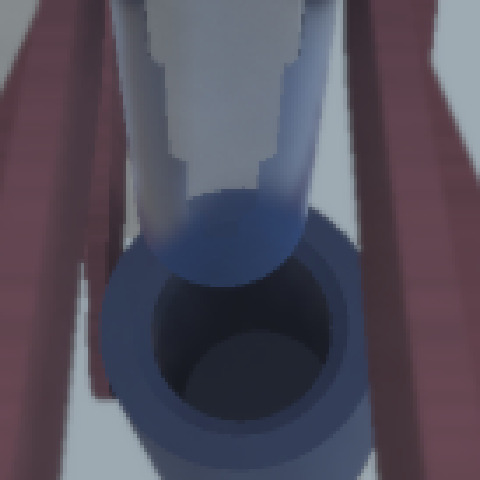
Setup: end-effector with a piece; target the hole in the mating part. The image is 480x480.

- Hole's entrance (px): (240, 325)
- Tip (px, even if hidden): (222, 204)
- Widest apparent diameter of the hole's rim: 183 px
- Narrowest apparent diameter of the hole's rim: 179 px
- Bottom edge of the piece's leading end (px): (221, 280)
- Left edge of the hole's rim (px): (149, 326)
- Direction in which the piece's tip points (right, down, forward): [-0.02, 0.40, 0.91]
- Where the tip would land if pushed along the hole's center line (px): (231, 244)
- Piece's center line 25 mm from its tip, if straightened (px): (208, 138)
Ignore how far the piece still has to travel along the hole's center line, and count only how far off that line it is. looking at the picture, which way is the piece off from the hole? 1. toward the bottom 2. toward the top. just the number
2
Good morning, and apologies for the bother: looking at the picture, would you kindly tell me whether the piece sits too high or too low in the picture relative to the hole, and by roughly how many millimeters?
Too high, by 9.8 mm
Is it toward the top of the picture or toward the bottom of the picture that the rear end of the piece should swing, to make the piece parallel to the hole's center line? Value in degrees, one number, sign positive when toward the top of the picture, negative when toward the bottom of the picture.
0
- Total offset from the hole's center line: 9.9 mm
